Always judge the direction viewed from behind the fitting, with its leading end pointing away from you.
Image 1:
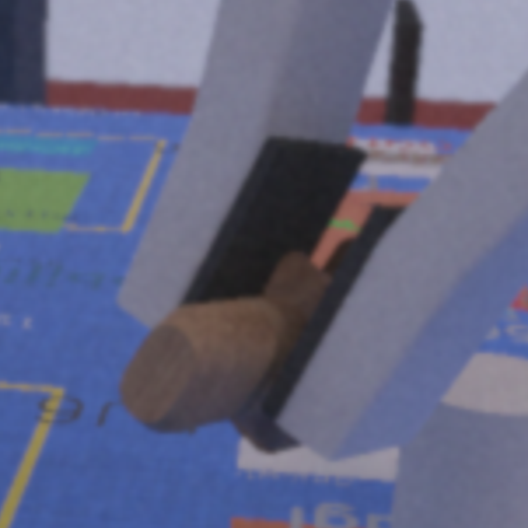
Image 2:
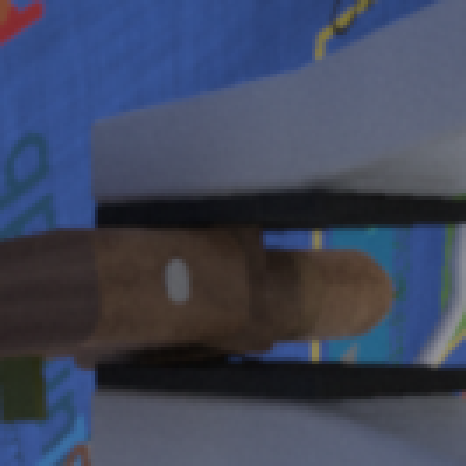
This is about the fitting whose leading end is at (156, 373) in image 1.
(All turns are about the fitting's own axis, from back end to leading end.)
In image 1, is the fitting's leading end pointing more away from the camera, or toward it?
Toward
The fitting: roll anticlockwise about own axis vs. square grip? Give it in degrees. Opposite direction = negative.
+6
